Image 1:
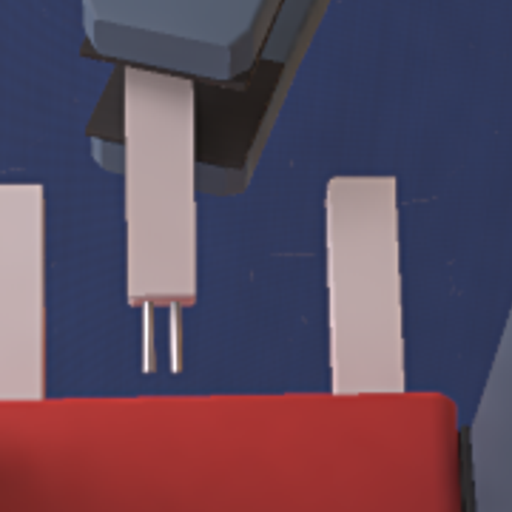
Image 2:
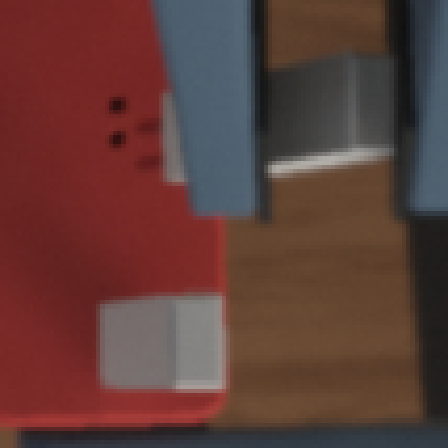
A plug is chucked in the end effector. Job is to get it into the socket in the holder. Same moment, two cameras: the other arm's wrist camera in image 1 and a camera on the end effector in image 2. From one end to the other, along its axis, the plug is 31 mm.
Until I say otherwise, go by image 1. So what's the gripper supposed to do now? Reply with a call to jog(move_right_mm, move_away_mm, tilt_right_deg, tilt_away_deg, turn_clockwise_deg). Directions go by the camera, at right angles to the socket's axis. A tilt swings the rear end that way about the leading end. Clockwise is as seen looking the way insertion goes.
jog(2.4, 0.7, 0, 16, 0)
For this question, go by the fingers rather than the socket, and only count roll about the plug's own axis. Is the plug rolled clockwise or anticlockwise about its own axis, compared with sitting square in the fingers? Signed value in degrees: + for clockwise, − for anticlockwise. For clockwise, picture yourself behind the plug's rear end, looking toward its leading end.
0
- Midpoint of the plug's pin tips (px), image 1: [163, 372]
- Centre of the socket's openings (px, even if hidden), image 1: [189, 431]
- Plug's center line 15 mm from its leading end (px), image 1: [160, 204]
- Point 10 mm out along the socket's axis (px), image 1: [187, 330]
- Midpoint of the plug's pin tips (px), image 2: [142, 147]
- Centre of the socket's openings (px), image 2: [117, 121]
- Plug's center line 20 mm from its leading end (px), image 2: [286, 119]
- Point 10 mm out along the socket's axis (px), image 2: [145, 106]
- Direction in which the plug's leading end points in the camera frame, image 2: [-0.53, -0.02, 0.84]
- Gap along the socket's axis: 6 mm
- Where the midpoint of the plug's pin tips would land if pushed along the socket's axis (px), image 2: [126, 153]
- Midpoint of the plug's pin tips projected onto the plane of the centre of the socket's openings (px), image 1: [163, 428]
